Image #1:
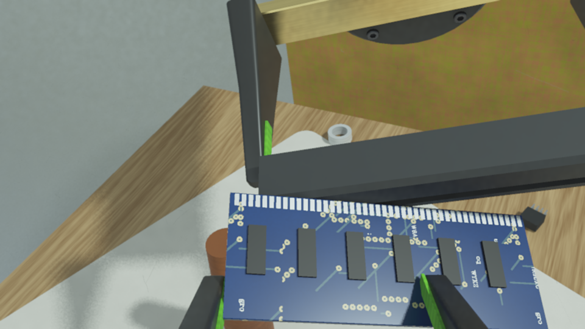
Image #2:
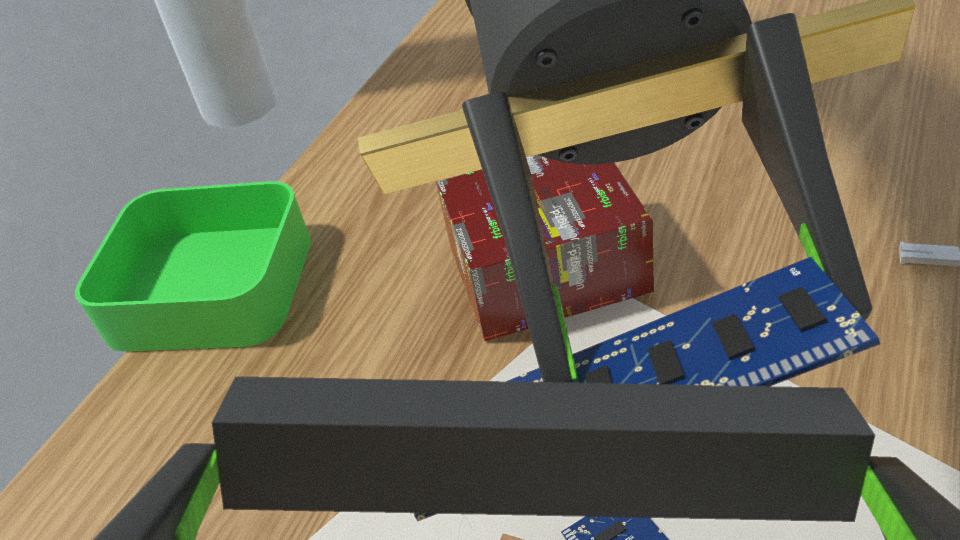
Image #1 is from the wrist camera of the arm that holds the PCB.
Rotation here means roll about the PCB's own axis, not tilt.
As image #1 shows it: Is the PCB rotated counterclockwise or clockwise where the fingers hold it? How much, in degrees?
Clockwise, 11 degrees
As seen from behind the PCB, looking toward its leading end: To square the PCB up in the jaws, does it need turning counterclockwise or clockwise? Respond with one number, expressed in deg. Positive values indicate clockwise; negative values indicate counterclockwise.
-11
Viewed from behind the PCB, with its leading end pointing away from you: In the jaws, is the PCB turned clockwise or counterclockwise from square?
Clockwise
